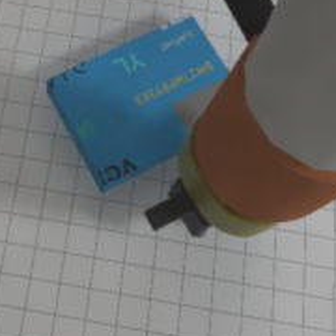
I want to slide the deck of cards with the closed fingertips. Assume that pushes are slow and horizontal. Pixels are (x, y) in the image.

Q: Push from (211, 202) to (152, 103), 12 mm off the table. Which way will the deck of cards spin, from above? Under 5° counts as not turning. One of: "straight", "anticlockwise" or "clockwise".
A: straight
